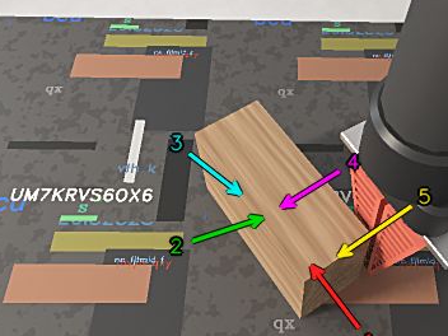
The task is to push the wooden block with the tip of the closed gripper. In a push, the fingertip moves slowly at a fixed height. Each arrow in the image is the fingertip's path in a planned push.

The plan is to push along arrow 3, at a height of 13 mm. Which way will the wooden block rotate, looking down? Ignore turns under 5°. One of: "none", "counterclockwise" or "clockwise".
none
